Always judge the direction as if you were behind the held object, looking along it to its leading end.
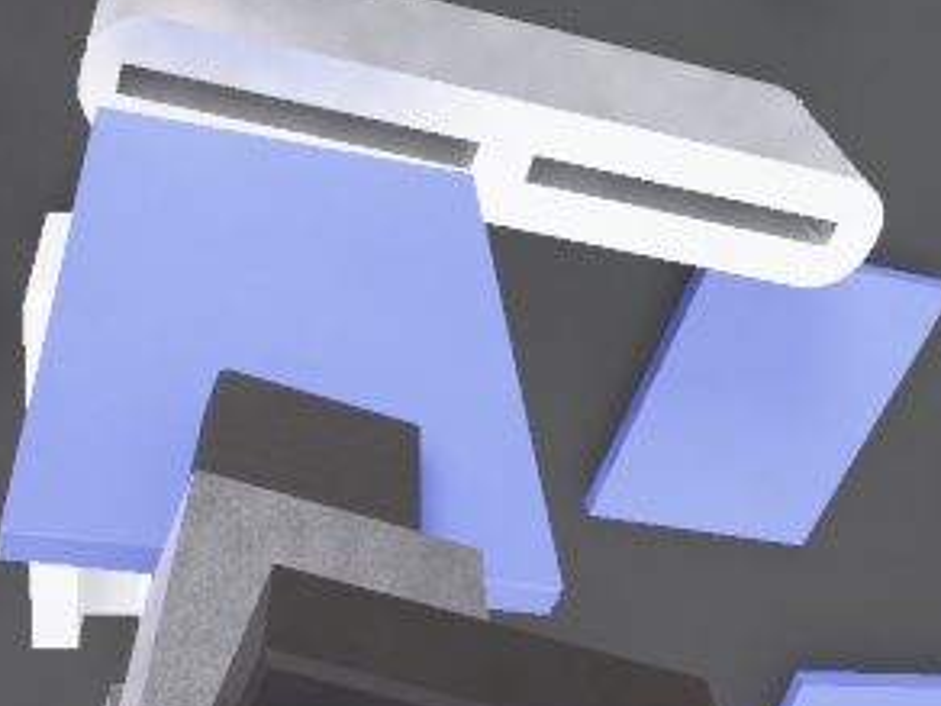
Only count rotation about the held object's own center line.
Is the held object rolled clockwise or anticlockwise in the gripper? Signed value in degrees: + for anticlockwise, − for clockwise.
+5.7

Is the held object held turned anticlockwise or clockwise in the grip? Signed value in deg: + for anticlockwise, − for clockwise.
+5.7
